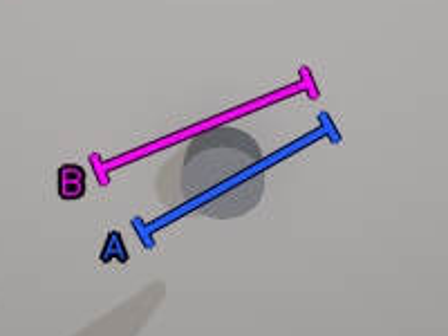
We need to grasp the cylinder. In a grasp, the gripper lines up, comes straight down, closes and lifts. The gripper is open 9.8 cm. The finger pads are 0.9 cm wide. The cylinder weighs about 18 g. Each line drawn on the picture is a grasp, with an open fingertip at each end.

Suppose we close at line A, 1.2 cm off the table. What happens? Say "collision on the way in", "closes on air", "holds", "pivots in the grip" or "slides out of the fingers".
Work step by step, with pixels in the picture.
Open fingertips: (142, 232) and (329, 127)
Way in: clear.
The fingers overlap it by 0.8 cm from their tips.
Width at the pads: 3.4 cm
Once gripped, the pads press on it head-on.
Weight: about 18 g
Center of mass: (223, 172), 0.4 cm horizontally from the middle of where it's gripped
The pads can hold that.
Answer: holds
